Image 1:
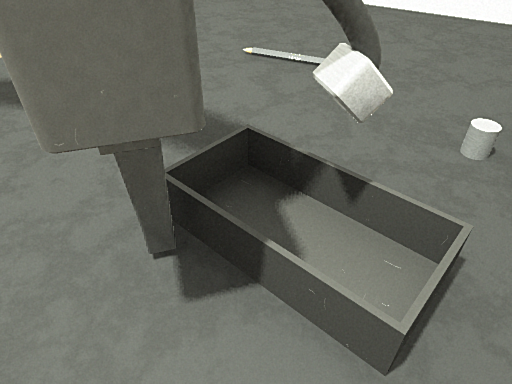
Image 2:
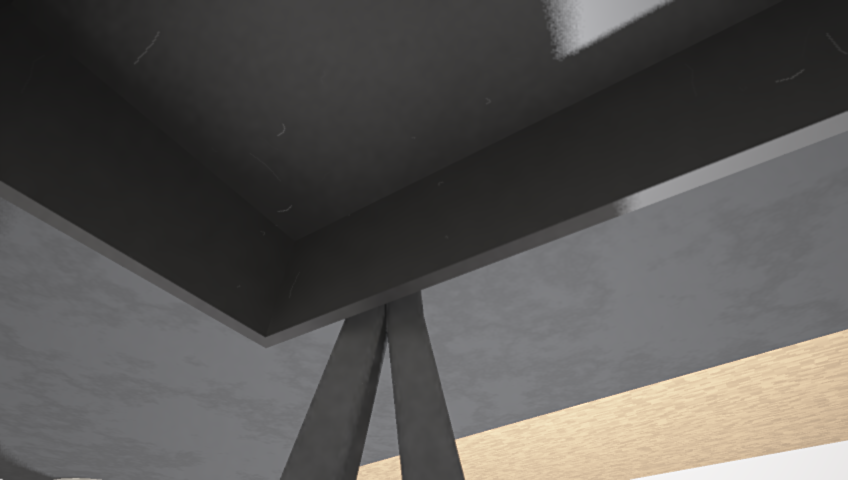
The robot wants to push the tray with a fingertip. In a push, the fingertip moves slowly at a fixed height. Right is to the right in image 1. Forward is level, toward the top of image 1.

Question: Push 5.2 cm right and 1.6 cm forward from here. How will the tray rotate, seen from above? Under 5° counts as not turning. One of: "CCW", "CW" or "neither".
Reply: CW
